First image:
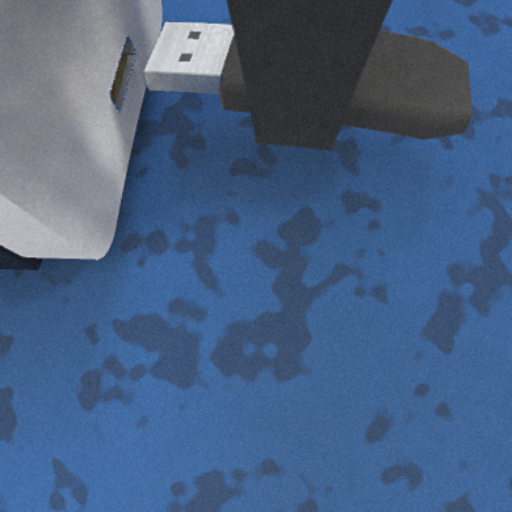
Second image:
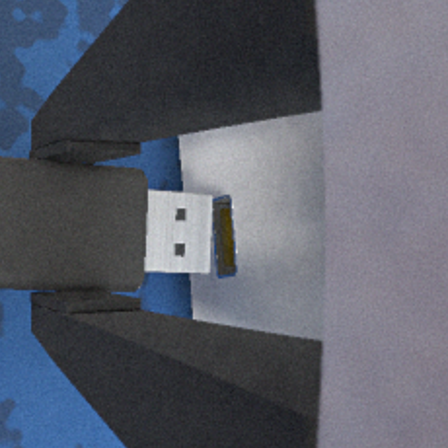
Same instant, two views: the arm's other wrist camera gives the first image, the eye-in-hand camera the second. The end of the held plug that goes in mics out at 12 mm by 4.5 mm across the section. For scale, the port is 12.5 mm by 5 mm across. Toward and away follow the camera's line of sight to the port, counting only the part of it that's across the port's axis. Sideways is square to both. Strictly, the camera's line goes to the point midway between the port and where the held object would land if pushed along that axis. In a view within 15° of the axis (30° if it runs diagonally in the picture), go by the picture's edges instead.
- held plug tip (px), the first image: (156,54)
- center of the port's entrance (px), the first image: (123,73)
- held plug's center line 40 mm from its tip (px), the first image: (415,85)
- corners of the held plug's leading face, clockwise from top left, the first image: (165,21), (168,40), (148,91), (142,71)
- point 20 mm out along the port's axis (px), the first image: (241,71)
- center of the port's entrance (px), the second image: (224,236)
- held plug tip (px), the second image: (204,234)
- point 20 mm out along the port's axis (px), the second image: (117,236)
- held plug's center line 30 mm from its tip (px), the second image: (20,223)
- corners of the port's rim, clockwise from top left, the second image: (212,202), (229,196), (236,272), (218,275)
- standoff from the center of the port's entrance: 7 mm
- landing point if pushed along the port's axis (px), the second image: (239,234)
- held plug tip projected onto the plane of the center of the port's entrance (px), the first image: (115,57)
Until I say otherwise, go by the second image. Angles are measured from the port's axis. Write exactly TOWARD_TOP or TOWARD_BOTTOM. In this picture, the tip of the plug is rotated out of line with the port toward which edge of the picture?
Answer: TOWARD_BOTTOM
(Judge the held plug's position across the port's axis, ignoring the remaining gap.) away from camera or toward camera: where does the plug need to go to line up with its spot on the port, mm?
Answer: away from camera, 4 mm
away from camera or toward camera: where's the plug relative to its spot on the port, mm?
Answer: toward camera, 4 mm
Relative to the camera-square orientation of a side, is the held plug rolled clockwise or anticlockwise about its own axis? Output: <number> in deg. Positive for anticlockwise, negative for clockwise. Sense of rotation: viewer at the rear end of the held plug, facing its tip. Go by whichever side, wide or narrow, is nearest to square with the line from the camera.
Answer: 1
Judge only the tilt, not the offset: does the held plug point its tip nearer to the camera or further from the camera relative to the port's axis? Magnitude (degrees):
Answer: nearer, 3°
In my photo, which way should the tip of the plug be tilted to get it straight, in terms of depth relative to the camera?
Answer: Away from the camera
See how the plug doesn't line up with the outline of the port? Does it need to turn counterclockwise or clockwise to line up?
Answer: counterclockwise
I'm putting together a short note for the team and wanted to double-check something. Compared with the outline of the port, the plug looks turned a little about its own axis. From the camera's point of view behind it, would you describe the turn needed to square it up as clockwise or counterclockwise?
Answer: Counterclockwise
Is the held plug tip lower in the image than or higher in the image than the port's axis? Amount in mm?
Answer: 0 mm
